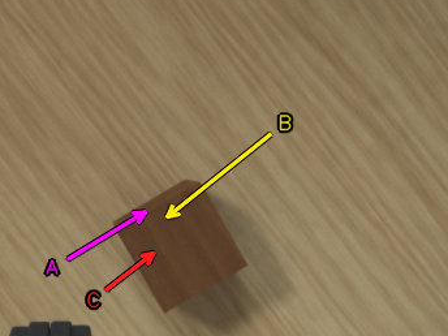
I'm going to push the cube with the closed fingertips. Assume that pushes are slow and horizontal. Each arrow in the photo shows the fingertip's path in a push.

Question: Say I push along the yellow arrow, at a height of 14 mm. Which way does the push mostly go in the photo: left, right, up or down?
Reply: left

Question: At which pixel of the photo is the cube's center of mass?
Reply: (175, 242)

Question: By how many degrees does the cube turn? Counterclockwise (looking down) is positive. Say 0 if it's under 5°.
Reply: 39
